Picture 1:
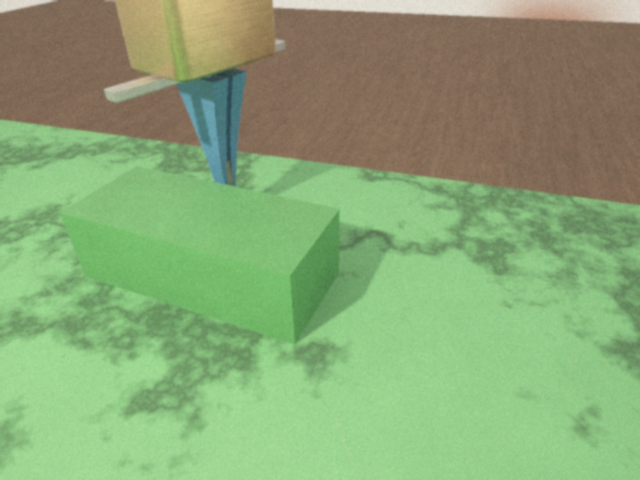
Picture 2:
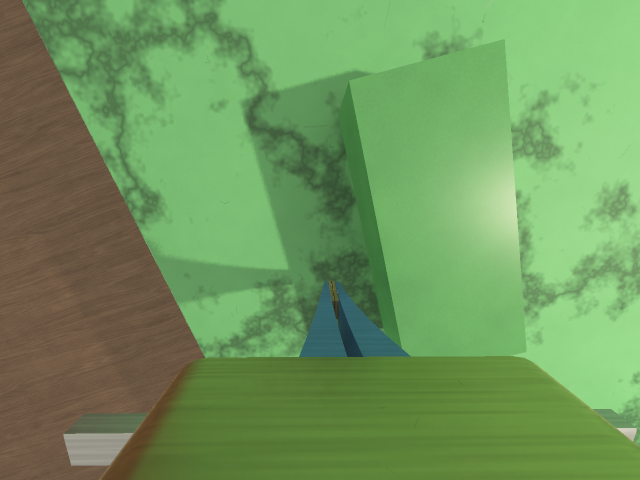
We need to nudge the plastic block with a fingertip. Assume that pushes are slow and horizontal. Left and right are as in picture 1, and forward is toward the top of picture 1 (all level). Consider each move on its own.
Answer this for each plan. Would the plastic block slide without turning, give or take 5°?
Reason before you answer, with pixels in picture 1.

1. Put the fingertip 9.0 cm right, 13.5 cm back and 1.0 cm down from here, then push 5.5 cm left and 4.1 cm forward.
Center of mass: (205, 244)
Path: (364, 340) to (262, 287)
The line of the push goes through the center of mass.
That leaves almost no lever to turn it.
Answer: Yes.

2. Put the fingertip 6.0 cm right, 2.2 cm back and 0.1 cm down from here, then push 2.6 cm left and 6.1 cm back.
Center of mass: (205, 244)
Path: (308, 208) to (260, 264)
Looking along the push, its line passes 3.9 cm left of the center of mass.
Pushing on the left turns it clockwise.
Answer: No.

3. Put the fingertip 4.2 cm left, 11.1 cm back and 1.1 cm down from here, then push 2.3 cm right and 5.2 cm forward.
Center of mass: (205, 244)
Path: (120, 310) to (183, 252)
Looking along the push, its line passes 1.9 cm left of the center of mass.
Pushing on the left turns it clockwise.
Answer: No.

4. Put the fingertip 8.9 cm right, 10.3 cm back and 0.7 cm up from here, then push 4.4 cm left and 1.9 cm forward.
Center of mass: (205, 244)
Path: (359, 273) to (280, 253)
Looking along the push, its line passes 0.3 cm right of the center of mass.
That leaves almost no lever to turn it.
Answer: Yes.
